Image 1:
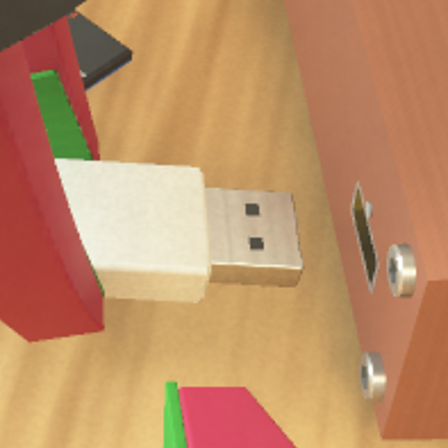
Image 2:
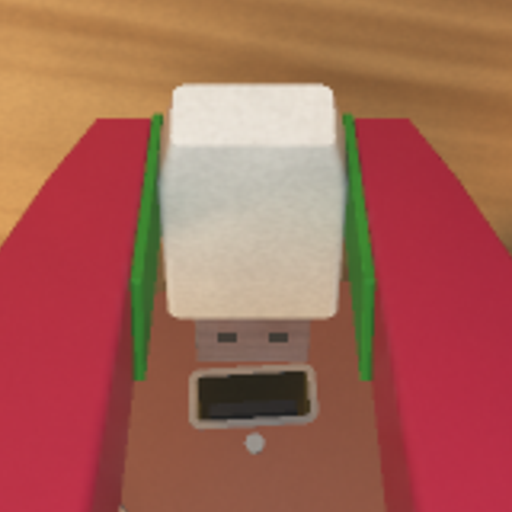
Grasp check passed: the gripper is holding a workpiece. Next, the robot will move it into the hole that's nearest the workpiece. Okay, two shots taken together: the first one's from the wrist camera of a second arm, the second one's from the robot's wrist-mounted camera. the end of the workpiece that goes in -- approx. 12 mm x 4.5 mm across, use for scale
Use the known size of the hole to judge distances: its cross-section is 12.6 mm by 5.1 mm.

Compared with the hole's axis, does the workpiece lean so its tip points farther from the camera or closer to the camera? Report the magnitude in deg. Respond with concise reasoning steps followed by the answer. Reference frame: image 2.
If it were straight, the workpiece would be seen about 31° from end-on
It's seen about 26° from end-on
Its back end leans 31 - 26 = 5° closer to the camera, so its tip points farther from the camera
Answer: farther, 5°
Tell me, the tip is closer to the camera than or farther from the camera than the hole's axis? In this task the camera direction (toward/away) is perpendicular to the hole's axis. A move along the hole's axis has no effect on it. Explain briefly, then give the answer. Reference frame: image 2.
Image 2: tip at (252, 342), hole at (252, 395)
Image 1: tip at (294, 239), hole at (364, 236)
Let g be the gap along the axis, d the offset away from image 2's camera, and s the offset to the right in image 2
s ≈ 0.4 mm
In image 2 it looks 5.1 mm out along the axis: 0.48 g + 0.88 d = 5.1
In image 1 it looks 8.8 mm out along the axis: 0.97 g + 0.18 d + 0.15 s = 8.8
Solving: g = 8.8 mm, d = 1.0 mm
Answer: farther
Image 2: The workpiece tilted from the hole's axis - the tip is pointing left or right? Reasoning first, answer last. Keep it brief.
Tip at (252, 342)
30 mm back along its center line: (252, 184)
If it were straight, that would be at (242, 162)
The difference has a component of 9.3 px right
At about 10.68 px/mm, that's 9.3 / 10.68 = 0.9 mm
Its back end leans asin(0.9 / 30) = 2° that way, so its tip points left
Answer: left
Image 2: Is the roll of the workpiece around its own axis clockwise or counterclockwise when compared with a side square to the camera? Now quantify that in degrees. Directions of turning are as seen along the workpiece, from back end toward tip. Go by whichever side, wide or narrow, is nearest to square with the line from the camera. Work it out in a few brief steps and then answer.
Across its tip, its midline runs from (197, 342) to (308, 342)
Square to the camera, that would run from (197, 342) to (308, 342)
So it's rolled about 0°
Answer: 0°
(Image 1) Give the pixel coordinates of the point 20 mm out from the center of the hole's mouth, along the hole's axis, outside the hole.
(209, 238)
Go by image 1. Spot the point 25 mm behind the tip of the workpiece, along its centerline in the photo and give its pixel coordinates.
(102, 227)
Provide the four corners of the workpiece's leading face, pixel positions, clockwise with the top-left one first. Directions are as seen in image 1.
(293, 191), (304, 268), (296, 288), (286, 212)
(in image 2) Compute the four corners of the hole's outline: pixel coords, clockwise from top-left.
(196, 377), (307, 370), (310, 415), (196, 422)
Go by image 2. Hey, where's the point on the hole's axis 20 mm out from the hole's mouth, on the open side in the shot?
(246, 290)
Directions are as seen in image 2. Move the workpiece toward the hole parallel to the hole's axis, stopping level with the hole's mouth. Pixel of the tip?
(255, 387)
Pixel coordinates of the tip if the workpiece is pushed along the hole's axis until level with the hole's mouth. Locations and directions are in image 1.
(363, 238)
